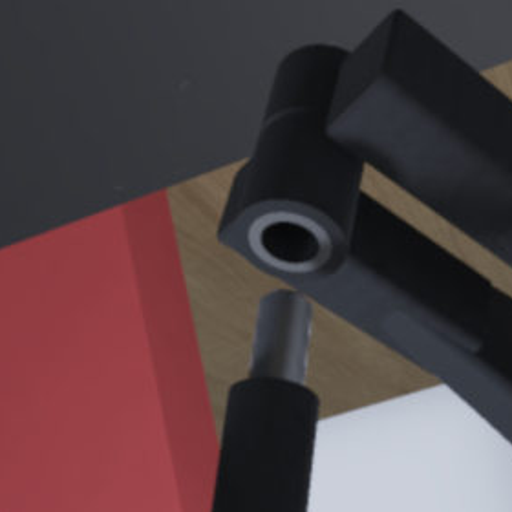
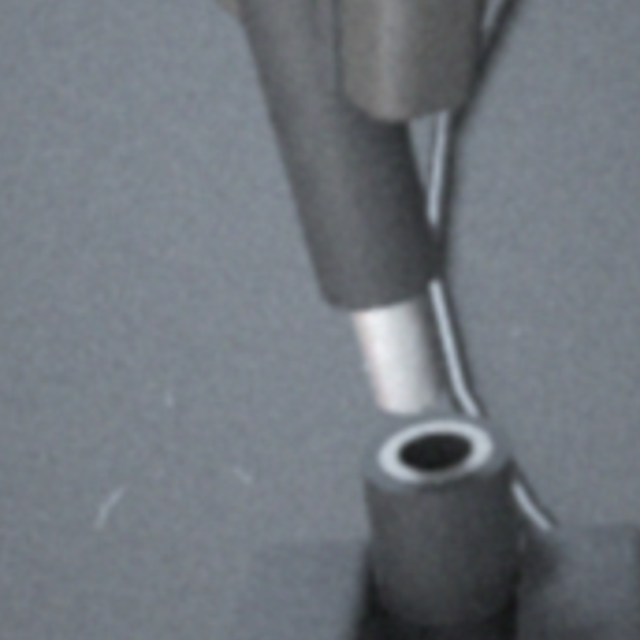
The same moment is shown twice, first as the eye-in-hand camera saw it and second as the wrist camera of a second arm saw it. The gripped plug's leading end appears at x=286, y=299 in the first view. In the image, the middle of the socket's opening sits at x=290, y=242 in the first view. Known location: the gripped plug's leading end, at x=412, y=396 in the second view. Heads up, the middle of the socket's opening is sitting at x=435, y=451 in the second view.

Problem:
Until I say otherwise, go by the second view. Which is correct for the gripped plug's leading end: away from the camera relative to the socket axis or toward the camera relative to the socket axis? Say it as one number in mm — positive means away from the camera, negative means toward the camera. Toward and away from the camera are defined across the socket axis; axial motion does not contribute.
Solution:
-1.4
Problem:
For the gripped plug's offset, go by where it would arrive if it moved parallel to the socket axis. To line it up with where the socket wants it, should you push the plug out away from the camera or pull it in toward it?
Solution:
Push out
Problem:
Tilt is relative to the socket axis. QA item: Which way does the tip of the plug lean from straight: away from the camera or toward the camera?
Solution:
The tip leans 7° away from the camera.
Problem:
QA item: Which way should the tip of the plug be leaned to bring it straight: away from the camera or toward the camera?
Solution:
The tip should be leaned 7° toward the camera.
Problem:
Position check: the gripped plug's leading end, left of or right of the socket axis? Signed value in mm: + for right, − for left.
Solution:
-1.2
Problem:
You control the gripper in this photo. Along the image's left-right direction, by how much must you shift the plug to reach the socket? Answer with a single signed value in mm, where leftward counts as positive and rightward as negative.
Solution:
-1.2 mm
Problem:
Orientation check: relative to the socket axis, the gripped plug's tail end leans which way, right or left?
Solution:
Left
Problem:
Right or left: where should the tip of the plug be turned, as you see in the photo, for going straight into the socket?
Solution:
left
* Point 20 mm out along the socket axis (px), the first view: x=251, y=404
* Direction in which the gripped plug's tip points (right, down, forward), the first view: [0.09, -0.93, 0.35]
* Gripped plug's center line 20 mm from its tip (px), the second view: x=352, y=167
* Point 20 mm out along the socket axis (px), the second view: x=406, y=214
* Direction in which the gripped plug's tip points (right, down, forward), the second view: [0.14, 0.84, 0.52]
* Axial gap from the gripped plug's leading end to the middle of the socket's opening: 5.9 mm
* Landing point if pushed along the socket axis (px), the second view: x=420, y=463
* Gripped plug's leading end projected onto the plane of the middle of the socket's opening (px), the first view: x=297, y=255
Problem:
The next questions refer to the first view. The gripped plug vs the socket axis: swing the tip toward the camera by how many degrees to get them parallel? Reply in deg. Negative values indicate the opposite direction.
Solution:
-8
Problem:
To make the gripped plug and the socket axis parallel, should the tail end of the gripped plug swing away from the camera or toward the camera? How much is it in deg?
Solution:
Toward, 8°
